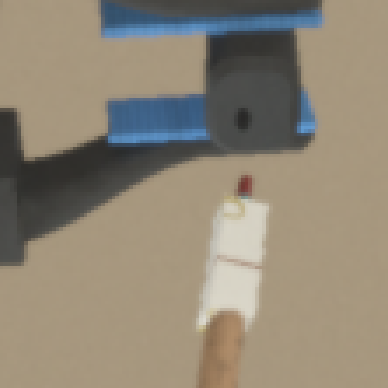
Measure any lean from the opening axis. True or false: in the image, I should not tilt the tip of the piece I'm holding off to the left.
False
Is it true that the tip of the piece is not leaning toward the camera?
No
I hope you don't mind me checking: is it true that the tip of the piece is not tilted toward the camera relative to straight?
No
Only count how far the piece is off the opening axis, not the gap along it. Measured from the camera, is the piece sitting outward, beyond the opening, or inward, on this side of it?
Inward
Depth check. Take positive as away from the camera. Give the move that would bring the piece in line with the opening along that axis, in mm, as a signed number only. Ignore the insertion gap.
+2
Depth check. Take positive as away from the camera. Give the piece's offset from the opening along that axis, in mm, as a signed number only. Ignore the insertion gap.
-2
